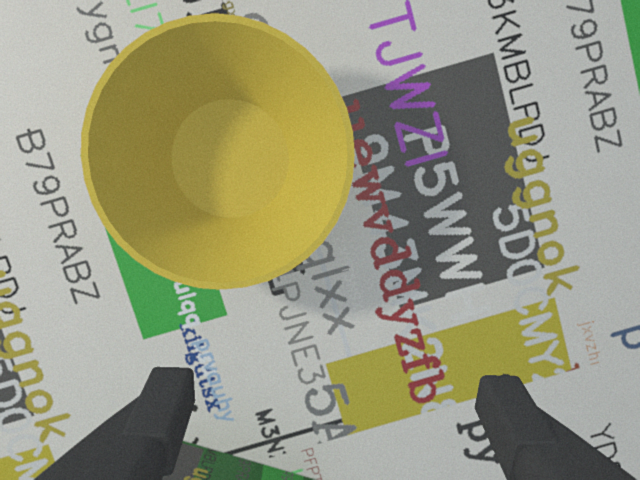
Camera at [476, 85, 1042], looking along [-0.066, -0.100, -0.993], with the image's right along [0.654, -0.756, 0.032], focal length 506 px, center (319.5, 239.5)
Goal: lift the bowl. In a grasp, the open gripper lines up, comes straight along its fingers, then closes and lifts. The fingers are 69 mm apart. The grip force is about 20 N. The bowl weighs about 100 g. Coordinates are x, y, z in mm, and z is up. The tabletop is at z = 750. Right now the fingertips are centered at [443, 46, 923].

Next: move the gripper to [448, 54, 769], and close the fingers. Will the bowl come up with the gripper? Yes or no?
No

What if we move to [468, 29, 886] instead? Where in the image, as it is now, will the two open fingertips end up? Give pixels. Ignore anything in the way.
[314, 313] and [529, 319]
